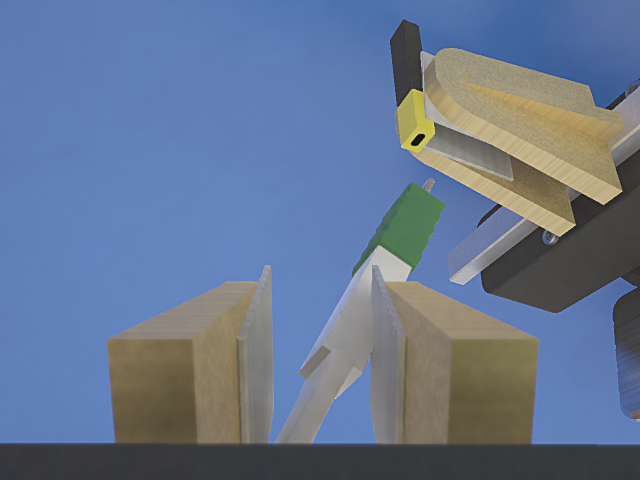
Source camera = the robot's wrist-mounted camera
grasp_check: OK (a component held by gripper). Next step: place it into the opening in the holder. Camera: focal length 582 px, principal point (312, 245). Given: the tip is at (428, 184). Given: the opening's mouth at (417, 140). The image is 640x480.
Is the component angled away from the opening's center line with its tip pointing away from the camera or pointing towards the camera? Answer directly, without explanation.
Away
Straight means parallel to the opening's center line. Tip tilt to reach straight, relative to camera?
23° toward the camera.
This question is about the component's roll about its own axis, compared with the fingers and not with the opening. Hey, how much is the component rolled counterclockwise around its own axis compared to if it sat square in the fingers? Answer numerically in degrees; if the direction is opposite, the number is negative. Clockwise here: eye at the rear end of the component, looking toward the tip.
-27
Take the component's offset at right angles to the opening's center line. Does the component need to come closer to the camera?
No.
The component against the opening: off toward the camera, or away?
toward the camera
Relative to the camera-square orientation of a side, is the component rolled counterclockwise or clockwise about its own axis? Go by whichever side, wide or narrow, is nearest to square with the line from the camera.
Clockwise
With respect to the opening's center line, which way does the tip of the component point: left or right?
Right
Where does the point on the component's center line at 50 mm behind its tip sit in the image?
(331, 367)
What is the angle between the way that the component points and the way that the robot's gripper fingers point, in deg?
35°
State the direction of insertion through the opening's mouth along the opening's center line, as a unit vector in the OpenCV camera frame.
[0.01, -0.83, 0.56]
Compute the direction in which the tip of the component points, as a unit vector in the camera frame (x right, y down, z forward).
[0.40, -0.57, 0.72]
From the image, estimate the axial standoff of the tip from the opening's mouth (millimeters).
14 mm
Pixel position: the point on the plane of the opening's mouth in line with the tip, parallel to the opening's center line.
(421, 132)
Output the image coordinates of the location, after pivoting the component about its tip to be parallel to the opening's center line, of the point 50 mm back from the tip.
(463, 443)
